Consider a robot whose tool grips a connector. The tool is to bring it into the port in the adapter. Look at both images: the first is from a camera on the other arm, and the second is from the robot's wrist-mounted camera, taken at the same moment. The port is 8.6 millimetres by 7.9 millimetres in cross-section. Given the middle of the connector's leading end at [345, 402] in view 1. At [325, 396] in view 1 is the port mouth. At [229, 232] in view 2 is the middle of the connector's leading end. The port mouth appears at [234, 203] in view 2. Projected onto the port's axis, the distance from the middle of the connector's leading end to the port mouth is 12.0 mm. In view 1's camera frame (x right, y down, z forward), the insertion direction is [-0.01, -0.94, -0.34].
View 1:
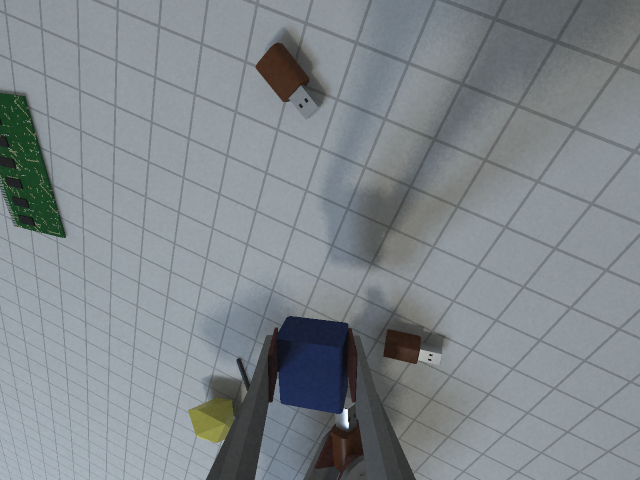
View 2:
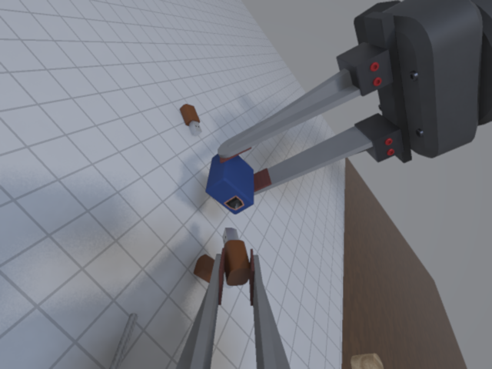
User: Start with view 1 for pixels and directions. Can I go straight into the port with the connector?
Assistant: Not yet. Swing the connector's tail end 4° left and 12° away from the camera, pivoting on its tip. Turn it 34° clockwise, as seen from its tail end. Shift the connector 9.0 mm left and 8.6 mm towards the camera. Then push it straight in.
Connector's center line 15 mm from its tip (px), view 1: [347, 431]
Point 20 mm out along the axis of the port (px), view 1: [326, 430]
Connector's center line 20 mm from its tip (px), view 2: [235, 259]
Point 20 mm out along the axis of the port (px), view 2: [233, 229]
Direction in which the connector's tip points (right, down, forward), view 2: [-0.21, -0.60, 0.78]
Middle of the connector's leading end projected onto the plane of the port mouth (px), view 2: [230, 217]
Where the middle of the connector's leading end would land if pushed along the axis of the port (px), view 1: [345, 382]
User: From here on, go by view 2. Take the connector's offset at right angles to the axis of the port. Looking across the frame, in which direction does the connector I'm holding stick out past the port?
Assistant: To the left.
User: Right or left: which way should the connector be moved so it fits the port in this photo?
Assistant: right
